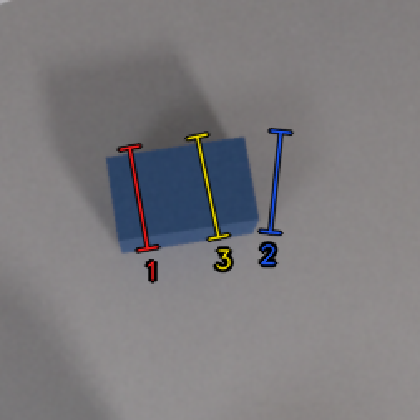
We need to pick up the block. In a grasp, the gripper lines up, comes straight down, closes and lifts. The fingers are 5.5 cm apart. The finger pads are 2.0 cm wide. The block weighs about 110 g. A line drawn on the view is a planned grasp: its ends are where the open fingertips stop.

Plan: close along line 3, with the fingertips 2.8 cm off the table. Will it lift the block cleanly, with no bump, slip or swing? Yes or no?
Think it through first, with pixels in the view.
Open fingertips: (197, 136) and (218, 237)
Way in: clear.
The fingers overlap it by 0.9 cm from their tips.
Width at the pads: 4.4 cm
Once gripped, the pads press on it head-on.
Weight: about 110 g
Center of mass: (181, 196), 1.4 cm horizontally from the middle of where it's gripped
The pads can hold that.
Answer: Yes
